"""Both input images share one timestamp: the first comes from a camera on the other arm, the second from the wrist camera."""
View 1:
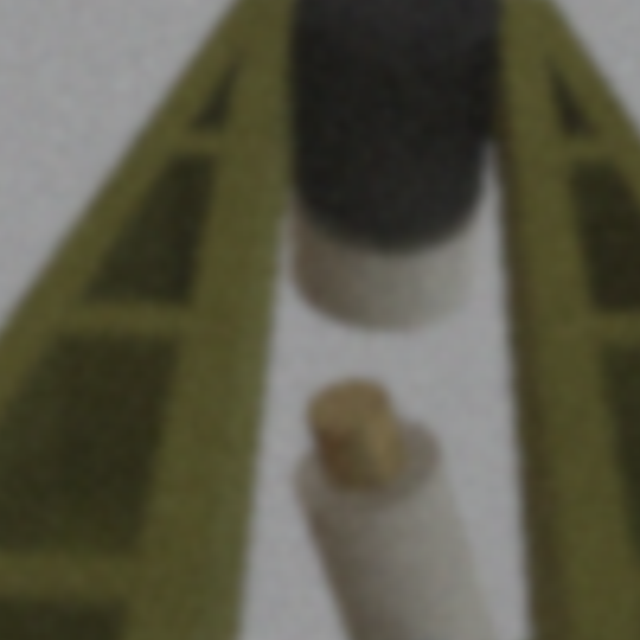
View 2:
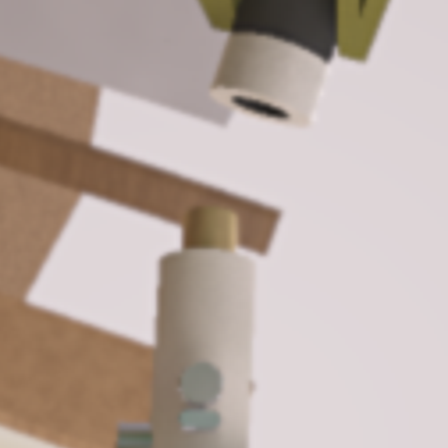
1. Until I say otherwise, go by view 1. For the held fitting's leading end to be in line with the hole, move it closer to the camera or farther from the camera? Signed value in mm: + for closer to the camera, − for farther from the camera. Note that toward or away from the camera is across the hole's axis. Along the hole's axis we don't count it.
0.3
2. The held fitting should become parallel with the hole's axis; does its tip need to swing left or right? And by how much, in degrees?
right, 17°
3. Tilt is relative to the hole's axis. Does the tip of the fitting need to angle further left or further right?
Further right
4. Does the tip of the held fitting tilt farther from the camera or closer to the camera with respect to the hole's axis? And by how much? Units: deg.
farther, 9°
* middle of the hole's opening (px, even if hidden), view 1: (382, 266)
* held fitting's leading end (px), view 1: (346, 403)
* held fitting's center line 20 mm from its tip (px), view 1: (408, 595)
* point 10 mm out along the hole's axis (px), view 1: (375, 366)
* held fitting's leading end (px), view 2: (209, 214)
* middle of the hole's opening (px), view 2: (260, 107)
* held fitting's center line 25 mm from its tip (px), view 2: (199, 419)
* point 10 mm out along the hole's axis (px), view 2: (235, 184)
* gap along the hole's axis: 14.4 mm
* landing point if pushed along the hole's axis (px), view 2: (245, 104)
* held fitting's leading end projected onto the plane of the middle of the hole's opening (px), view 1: (353, 262)
